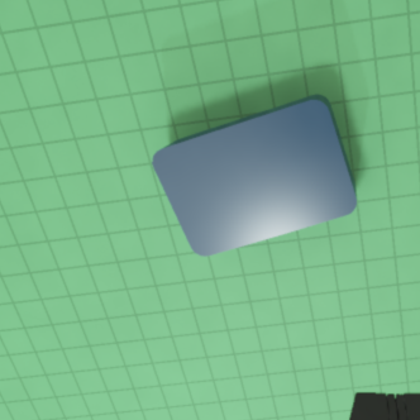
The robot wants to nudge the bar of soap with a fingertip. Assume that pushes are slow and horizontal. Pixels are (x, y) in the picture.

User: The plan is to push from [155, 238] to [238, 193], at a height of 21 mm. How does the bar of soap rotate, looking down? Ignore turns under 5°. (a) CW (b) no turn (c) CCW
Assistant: b
